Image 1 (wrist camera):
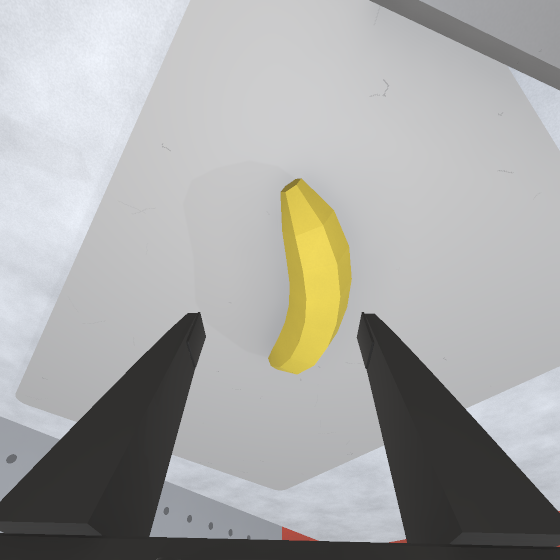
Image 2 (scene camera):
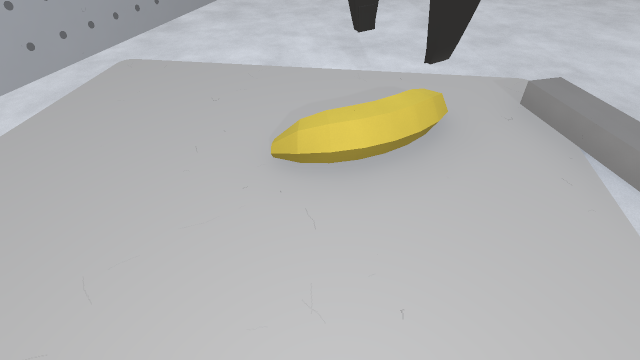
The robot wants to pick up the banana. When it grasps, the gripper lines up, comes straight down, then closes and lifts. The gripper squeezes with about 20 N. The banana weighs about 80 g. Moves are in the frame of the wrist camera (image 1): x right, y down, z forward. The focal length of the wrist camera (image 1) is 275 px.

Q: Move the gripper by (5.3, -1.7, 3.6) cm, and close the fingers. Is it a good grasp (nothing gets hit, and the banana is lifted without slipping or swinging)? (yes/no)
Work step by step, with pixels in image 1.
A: Open fingertips: (316, 282) and (436, 282)
Their height above the table: 1.8 cm
Way in: a finger hits the banana at (316, 306).
Answer: no

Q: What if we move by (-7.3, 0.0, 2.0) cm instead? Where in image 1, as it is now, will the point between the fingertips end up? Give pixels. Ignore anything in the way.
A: (134, 318)

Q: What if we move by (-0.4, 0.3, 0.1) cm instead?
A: (272, 332)
